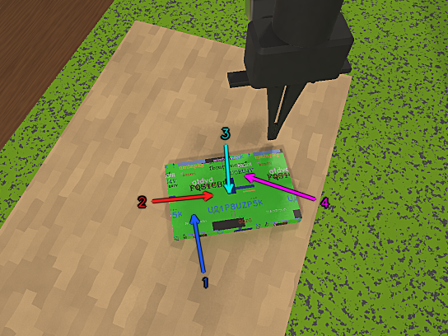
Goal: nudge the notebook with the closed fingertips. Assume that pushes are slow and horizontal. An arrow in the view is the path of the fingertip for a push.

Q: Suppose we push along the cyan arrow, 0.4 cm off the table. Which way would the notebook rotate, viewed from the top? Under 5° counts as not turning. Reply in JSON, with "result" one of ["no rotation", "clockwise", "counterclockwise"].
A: {"result": "no rotation"}

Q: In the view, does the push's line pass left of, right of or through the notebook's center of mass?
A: Through it

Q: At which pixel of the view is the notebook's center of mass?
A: [230, 192]

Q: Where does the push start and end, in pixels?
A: From [225, 145] to [229, 191]
